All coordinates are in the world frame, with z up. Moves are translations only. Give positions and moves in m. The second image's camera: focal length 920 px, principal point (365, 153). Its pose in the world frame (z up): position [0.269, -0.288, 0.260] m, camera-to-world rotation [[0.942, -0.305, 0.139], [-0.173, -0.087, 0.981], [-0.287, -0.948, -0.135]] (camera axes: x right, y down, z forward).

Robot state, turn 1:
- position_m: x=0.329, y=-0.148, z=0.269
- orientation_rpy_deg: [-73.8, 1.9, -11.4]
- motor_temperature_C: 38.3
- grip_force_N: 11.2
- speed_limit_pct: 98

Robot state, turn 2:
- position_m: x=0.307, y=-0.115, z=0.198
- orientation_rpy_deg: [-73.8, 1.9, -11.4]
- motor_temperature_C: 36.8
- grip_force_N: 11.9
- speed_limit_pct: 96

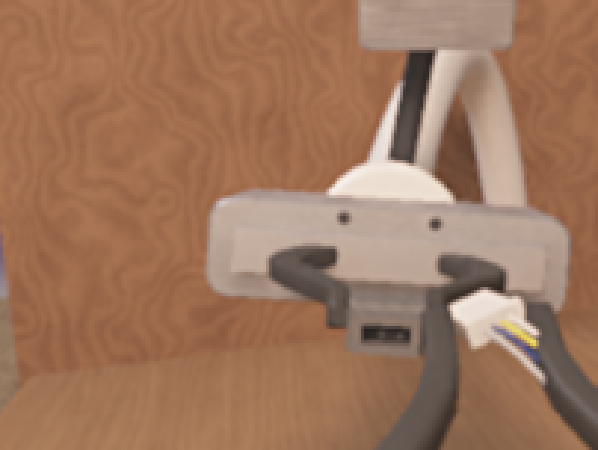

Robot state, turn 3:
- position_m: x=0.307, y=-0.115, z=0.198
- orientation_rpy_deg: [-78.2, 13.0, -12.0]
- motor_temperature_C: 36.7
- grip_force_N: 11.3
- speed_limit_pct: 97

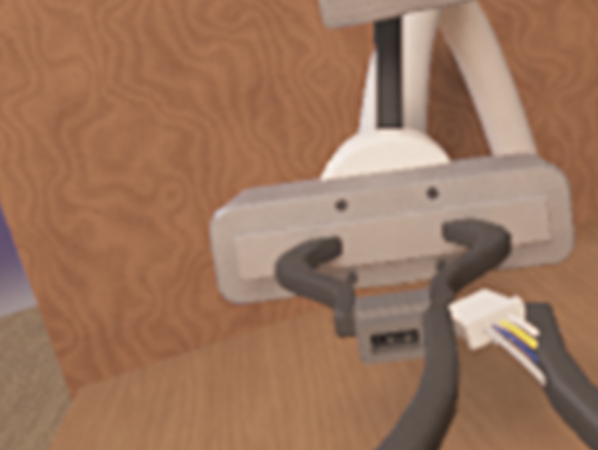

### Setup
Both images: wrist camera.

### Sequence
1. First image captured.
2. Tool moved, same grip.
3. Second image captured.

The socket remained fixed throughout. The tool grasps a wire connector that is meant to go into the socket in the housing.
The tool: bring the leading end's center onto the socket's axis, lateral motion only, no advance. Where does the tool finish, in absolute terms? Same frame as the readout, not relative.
x=0.290, y=-0.112, z=0.190
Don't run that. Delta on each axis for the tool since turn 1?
x=-0.022, y=0.033, z=-0.071
